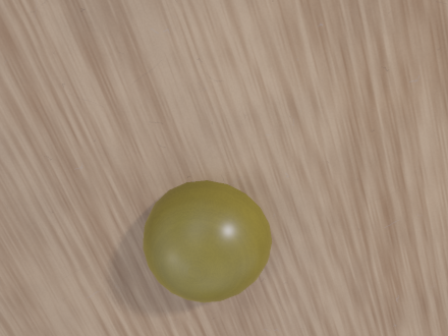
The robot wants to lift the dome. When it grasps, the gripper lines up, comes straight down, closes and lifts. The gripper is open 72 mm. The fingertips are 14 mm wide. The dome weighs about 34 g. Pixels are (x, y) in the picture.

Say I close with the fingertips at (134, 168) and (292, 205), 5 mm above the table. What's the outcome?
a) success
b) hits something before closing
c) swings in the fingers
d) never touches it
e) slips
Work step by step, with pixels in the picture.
Way in: clear.
The fingers overlap it by 15 mm from their tips.
They meet a corner or a slope.
That's too steep for friction to hold.
Answer: e
